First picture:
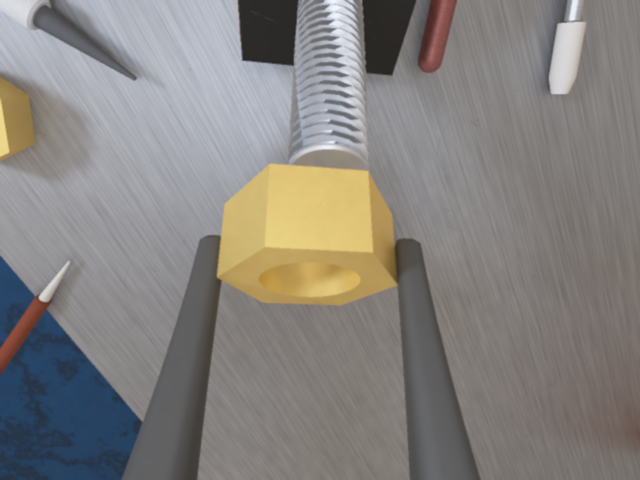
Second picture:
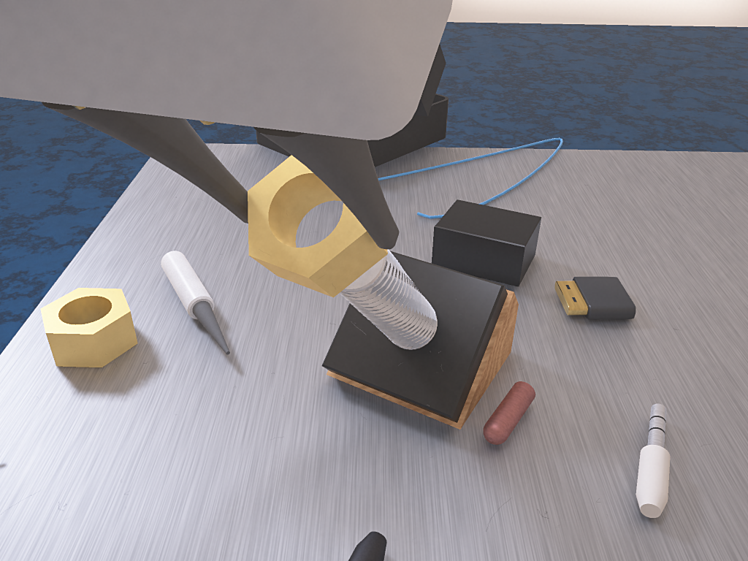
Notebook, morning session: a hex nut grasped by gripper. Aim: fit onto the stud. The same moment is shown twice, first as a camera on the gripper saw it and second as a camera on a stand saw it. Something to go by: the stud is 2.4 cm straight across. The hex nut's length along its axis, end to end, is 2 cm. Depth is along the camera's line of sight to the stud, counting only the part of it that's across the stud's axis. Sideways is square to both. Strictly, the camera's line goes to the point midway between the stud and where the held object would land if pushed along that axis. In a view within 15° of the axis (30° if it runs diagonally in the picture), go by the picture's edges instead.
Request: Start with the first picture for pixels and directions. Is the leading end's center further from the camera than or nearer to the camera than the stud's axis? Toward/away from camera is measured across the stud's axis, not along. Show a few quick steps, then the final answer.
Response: The first picture: leading end at (310, 208), stud at (328, 173)
The second picture: leading end at (329, 234), stud at (353, 259)
Let g be the gap along the axis, d the offset away from the first picture's camera, and s the offset to the right in the first picture
s ≈ -4.8 mm
In the first picture it looks 9.1 mm out along the axis: 0.81 g + 0.59 d + 0.01 s = 9.1
In the second picture it looks -0.4 mm across the axis (right is positive): -0.85 d + 0.53 s = -0.4
Solving: g = 13.1 mm, d = -2.5 mm
=> nearer
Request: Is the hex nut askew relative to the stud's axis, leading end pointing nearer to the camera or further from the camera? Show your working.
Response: If it were straight, the hex nut would be seen about 58° from end-on
It's seen about 61° from end-on
Its back end leans 61 - 58 = 3° further from the camera, so its leading end points nearer to the camera
=> nearer
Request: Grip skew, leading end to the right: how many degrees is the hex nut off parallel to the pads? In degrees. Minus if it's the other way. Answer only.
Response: -1
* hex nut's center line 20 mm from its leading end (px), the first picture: (309, 279)
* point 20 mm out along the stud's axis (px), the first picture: (327, 235)
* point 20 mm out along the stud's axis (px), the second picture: (332, 235)
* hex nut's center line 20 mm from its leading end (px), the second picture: (305, 210)
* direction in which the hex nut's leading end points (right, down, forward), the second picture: [0.31, 0.31, 0.90]
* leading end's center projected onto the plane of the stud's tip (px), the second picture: (343, 250)
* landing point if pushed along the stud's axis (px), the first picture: (311, 167)
